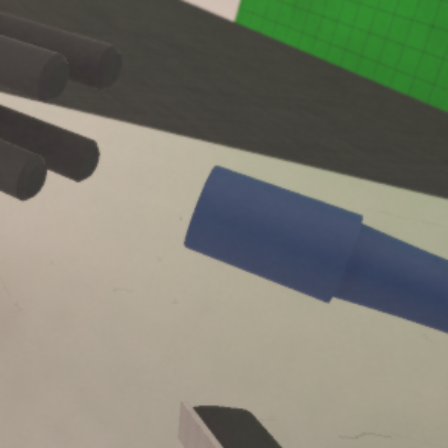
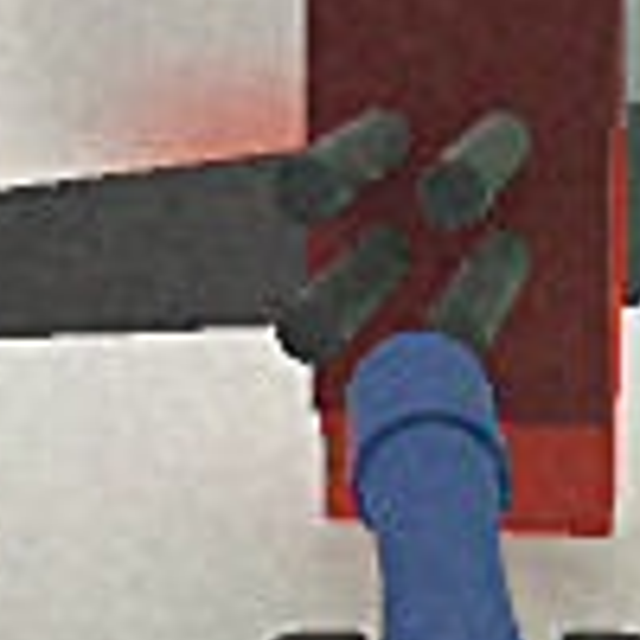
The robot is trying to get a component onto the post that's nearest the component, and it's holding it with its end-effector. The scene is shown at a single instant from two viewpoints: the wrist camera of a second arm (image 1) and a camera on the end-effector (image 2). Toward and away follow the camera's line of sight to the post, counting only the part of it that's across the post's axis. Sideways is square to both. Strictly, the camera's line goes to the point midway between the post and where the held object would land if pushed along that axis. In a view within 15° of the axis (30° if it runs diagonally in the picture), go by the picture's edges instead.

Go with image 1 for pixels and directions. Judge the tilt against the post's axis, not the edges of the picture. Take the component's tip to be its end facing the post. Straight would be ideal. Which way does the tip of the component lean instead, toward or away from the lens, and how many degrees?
Toward the lens, 14°

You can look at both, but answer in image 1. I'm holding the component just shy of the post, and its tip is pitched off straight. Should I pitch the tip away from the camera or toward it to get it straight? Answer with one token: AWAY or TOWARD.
AWAY

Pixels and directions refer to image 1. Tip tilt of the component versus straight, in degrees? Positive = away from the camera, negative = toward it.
-14°
